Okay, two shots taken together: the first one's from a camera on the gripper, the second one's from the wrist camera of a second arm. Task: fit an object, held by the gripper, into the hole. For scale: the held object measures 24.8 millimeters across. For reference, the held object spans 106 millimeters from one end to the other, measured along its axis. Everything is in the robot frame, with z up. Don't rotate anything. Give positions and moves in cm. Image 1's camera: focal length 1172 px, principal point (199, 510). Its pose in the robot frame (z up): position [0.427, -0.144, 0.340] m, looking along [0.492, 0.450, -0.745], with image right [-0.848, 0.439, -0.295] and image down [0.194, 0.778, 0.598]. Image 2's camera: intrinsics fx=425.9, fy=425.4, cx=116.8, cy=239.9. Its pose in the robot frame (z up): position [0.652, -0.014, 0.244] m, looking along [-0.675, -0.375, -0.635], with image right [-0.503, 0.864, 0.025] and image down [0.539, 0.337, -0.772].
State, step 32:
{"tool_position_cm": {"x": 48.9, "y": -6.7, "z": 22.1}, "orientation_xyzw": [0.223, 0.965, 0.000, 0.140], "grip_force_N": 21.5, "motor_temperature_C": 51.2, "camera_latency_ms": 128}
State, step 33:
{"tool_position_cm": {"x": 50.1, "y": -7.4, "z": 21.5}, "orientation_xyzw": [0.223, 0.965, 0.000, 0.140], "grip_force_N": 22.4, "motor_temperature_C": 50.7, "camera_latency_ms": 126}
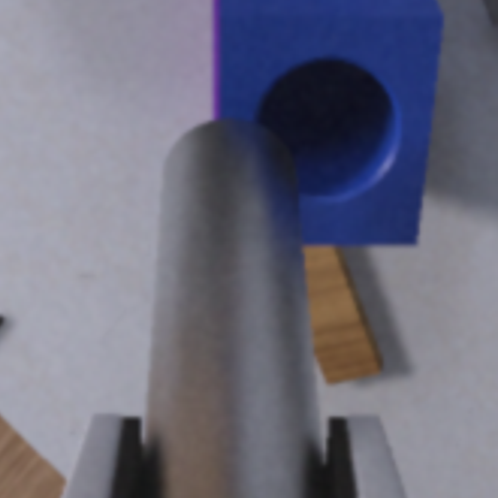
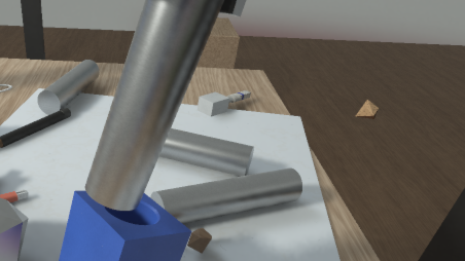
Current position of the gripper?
{"x": 50.1, "y": -7.4, "z": 21.5}
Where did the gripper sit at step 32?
{"x": 48.9, "y": -6.7, "z": 22.1}
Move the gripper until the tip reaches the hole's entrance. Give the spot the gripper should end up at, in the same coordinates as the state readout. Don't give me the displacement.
{"x": 48.6, "y": -7.2, "z": 19.9}
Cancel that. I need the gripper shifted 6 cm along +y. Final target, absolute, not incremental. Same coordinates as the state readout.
{"x": 50.1, "y": -1.4, "z": 21.5}
